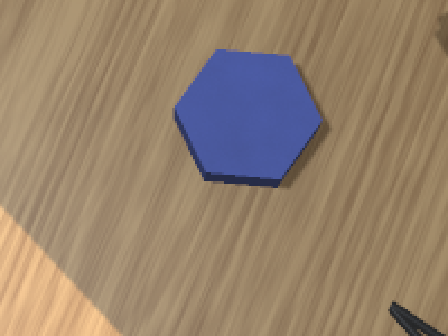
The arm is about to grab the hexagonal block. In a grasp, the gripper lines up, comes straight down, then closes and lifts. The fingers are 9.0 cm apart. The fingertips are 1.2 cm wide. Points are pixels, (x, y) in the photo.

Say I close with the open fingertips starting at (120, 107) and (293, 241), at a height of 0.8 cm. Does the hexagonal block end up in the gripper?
No
